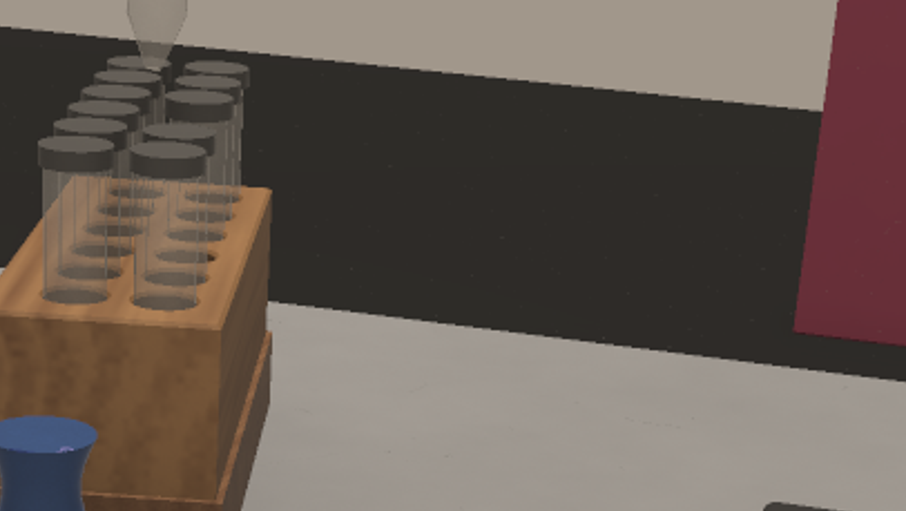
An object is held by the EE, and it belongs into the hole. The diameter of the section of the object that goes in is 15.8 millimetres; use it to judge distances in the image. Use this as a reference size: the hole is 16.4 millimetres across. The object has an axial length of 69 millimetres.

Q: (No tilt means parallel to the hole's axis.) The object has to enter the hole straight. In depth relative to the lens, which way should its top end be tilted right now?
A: Toward the lens
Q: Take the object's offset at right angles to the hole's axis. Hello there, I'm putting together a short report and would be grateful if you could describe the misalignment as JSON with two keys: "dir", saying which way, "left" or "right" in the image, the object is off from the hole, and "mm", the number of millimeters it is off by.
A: {"dir": "left", "mm": 9.9}
